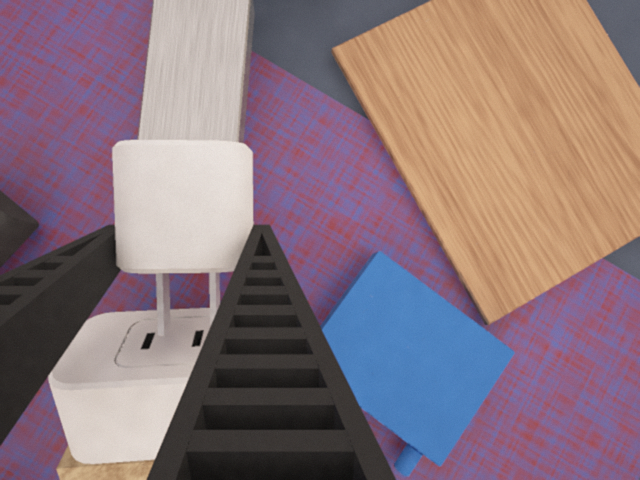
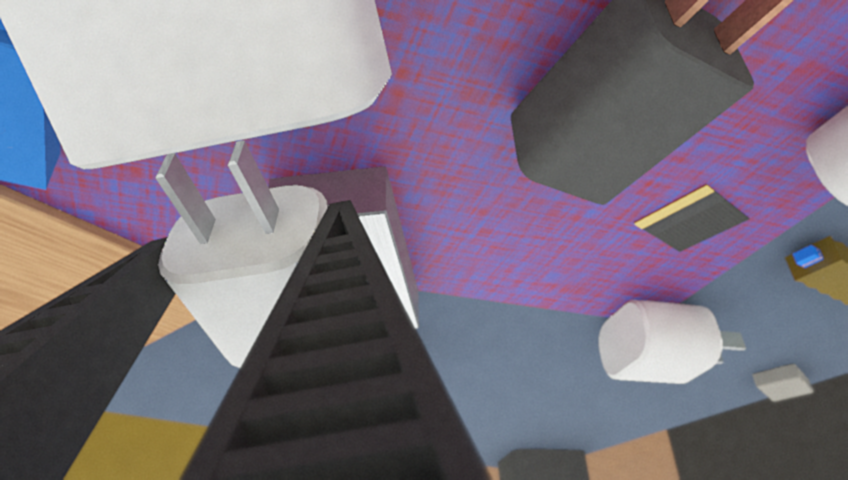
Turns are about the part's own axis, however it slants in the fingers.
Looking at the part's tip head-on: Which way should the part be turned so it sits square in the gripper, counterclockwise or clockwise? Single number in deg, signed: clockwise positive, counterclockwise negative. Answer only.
-4
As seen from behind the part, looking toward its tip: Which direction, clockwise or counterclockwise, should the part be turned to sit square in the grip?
Clockwise
